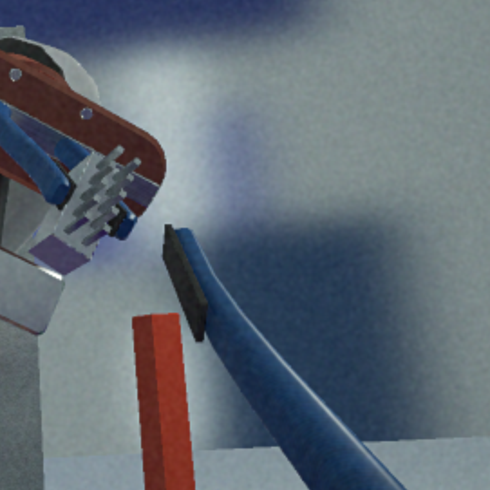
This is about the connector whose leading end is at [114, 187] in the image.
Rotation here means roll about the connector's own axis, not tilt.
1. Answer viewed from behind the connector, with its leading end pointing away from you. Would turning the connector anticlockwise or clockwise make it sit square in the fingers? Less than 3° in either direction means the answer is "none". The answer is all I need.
clockwise
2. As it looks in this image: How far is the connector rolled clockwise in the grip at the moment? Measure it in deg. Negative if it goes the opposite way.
8
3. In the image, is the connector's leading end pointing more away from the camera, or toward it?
toward
